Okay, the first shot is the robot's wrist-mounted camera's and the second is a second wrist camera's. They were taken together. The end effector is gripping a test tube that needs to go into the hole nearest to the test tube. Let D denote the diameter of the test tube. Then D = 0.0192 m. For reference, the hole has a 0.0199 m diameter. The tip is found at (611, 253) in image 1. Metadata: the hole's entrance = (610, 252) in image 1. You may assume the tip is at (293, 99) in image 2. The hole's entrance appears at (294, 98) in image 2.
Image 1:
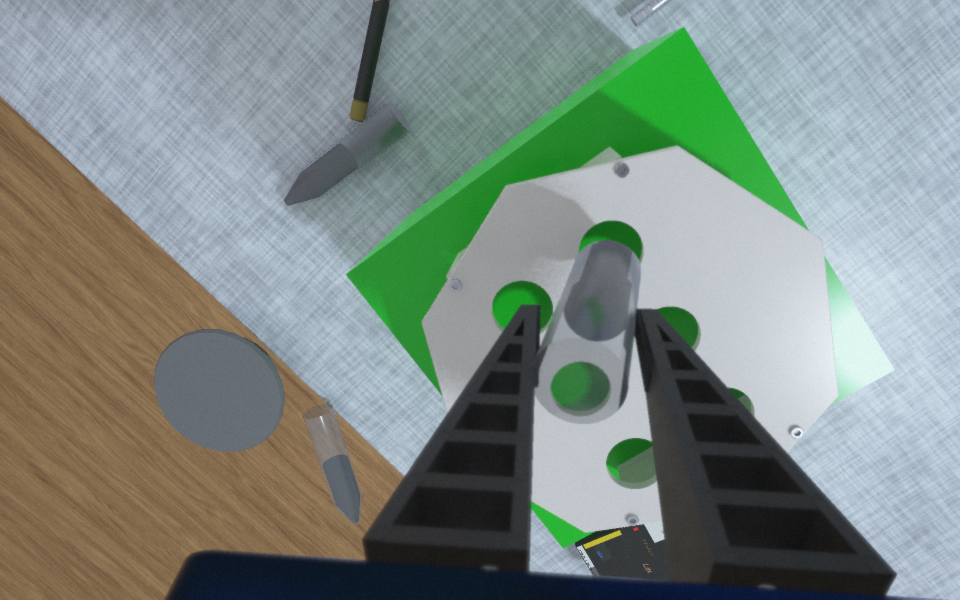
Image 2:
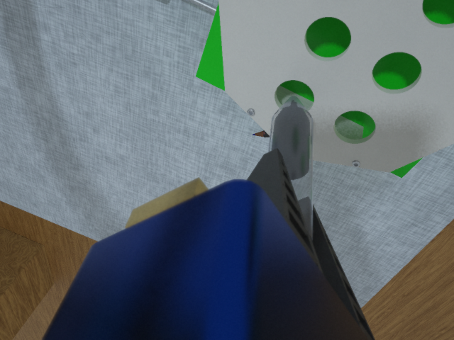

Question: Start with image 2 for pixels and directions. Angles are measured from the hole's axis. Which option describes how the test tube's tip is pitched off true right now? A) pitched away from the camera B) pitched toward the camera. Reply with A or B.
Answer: B

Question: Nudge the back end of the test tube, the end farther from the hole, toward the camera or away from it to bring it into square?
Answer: Toward the camera

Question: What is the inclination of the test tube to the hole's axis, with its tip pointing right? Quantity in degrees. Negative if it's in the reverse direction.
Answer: -10
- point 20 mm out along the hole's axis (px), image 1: (617, 268)
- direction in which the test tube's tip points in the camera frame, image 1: [0.26, -0.37, 0.89]
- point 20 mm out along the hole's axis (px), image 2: (285, 120)
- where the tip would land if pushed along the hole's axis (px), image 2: (294, 98)
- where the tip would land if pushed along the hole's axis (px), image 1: (610, 252)

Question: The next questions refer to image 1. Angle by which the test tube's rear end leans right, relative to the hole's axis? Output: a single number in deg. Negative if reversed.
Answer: -10
